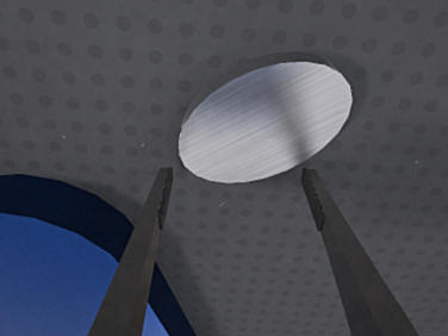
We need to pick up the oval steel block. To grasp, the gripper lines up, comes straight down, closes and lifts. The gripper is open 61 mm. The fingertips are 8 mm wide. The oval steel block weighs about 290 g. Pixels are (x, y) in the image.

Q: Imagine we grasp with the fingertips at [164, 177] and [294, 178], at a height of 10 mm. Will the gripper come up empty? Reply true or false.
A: true
